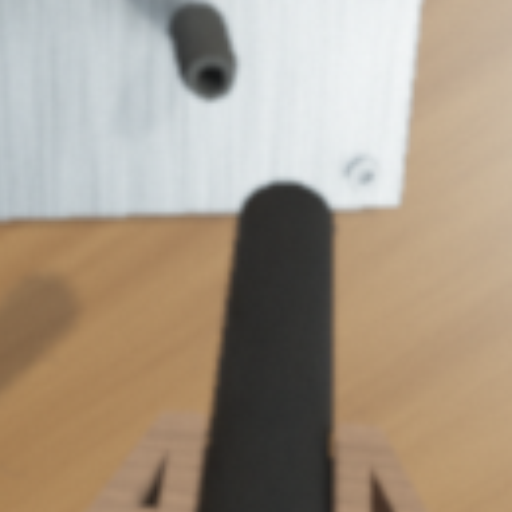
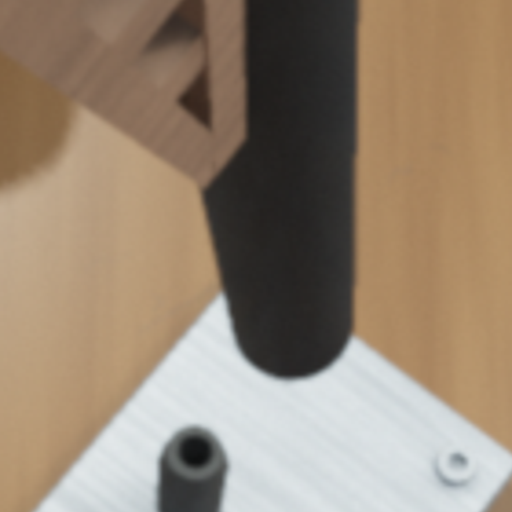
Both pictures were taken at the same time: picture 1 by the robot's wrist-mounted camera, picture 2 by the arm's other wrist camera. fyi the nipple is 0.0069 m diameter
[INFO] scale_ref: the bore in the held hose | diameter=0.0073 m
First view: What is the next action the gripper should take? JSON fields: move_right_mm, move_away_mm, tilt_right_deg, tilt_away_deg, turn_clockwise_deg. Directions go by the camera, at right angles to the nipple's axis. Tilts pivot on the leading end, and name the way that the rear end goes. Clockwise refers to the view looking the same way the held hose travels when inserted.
{"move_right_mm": -3.3, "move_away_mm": -5.6, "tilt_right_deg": 10, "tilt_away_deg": 6, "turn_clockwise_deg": 0}
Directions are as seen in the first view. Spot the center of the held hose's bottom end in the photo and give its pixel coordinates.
[285, 222]
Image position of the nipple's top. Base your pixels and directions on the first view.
[211, 79]
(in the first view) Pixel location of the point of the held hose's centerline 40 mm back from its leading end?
[268, 469]
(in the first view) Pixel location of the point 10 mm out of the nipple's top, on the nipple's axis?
[222, 121]
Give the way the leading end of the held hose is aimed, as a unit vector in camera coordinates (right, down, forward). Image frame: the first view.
[0.00, -0.51, 0.86]
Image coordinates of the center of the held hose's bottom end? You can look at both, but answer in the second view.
[292, 321]
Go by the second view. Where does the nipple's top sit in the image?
[195, 451]
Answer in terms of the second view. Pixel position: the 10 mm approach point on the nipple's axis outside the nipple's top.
[201, 404]
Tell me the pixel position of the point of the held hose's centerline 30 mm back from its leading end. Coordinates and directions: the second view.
[271, 117]
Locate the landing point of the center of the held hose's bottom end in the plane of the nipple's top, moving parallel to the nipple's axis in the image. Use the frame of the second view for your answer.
[263, 443]
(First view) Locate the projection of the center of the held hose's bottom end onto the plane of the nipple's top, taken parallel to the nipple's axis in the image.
[253, 115]
